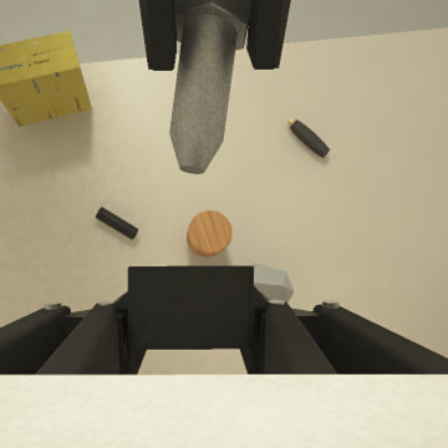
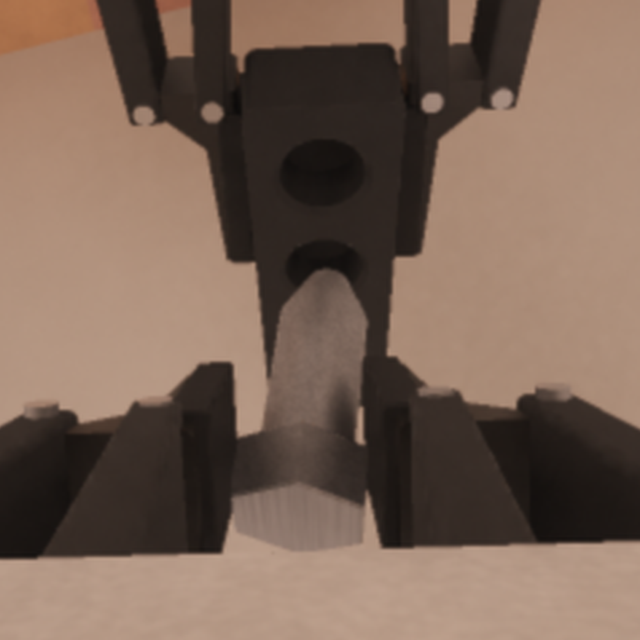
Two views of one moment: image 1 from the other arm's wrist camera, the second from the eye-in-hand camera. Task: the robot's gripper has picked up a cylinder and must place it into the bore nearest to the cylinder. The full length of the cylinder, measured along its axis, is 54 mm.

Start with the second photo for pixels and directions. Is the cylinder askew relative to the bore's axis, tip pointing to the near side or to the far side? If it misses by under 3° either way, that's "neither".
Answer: neither

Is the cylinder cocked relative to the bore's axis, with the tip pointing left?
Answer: no

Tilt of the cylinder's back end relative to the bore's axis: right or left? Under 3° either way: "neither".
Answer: left

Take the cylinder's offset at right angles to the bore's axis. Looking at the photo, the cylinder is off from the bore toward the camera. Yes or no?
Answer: No

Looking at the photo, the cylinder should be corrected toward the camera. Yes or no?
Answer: Yes

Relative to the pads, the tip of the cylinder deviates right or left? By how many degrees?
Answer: 8° right

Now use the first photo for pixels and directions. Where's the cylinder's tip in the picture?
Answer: (192, 170)

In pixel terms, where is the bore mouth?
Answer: (192, 269)

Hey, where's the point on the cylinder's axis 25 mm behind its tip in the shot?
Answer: (202, 88)

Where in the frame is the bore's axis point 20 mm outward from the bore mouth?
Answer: (192, 203)

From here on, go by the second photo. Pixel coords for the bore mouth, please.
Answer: (322, 178)

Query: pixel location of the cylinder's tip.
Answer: (328, 283)

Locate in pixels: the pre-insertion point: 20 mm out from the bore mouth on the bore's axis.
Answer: (326, 241)

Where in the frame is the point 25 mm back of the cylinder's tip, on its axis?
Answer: (315, 381)

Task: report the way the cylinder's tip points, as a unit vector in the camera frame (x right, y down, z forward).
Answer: [0.13, -0.80, 0.59]

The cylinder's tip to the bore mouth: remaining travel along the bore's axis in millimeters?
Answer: 30.5 mm

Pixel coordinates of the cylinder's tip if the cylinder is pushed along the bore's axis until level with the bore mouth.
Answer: (322, 183)

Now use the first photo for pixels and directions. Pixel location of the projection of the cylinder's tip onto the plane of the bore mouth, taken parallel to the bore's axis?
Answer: (192, 269)
